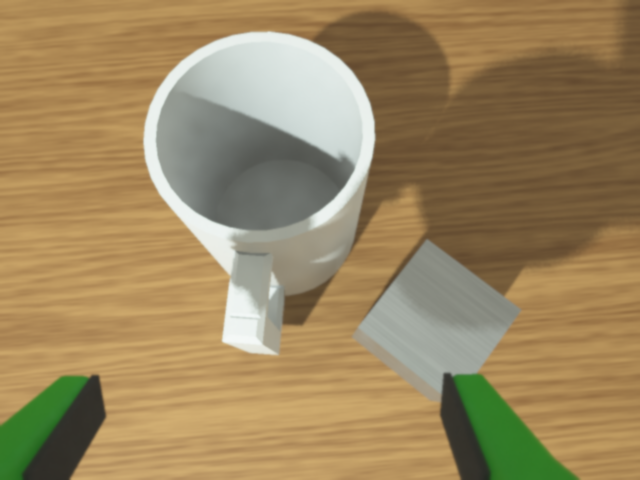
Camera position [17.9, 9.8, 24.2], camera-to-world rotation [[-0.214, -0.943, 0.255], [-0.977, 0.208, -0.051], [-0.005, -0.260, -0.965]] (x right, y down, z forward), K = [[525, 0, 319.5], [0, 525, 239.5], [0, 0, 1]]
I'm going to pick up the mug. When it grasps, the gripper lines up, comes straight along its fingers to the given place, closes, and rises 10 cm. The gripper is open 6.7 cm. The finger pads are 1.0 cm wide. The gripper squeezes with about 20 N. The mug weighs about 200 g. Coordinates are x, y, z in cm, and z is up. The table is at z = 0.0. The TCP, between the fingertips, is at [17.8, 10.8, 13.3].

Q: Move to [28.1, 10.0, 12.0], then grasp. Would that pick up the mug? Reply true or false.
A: false

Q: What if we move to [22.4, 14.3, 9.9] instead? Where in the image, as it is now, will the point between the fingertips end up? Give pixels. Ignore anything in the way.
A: [130, 252]

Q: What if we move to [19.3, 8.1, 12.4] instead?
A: [383, 299]

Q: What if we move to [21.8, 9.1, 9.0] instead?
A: [315, 243]

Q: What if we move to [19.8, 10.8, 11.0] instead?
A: [265, 310]
